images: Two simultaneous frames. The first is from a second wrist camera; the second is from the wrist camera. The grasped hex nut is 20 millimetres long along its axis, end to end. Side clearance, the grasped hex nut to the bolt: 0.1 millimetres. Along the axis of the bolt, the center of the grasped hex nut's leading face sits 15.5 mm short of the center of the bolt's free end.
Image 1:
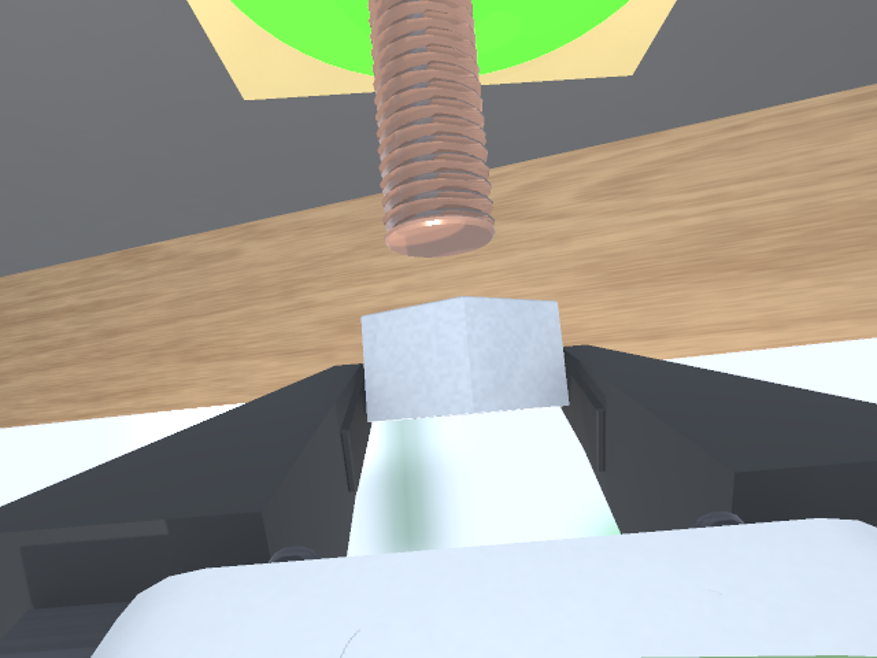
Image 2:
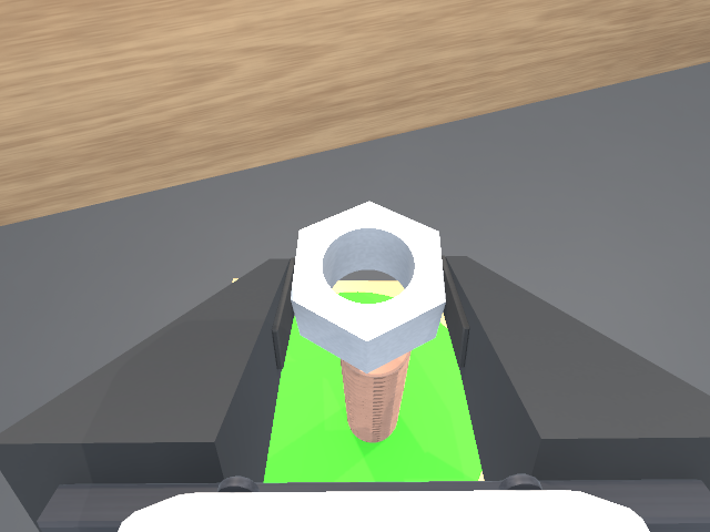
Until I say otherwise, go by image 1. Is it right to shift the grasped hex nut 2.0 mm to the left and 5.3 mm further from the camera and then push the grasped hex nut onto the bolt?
No. That move goes the wrong way. Move the grasped hex nut 2.0 mm to the left and 5.3 mm nearer to the camera. Then push it straight on.
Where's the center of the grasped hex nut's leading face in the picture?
[456, 318]
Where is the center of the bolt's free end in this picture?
[440, 242]
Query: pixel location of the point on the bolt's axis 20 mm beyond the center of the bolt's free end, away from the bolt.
[448, 336]
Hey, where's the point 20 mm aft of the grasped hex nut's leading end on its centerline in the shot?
[465, 412]
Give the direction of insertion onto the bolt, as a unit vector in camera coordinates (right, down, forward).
[-0.08, -0.98, 0.16]
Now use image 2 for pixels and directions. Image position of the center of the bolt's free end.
[374, 341]
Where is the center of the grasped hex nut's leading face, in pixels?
[368, 303]
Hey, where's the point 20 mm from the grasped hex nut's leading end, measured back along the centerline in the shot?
[368, 264]
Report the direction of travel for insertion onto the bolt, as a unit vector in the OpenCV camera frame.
[0.02, 0.57, 0.82]
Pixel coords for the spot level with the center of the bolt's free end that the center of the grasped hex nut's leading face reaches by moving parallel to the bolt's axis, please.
[367, 327]
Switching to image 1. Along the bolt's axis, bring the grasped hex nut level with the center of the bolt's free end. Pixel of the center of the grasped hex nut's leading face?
[450, 248]
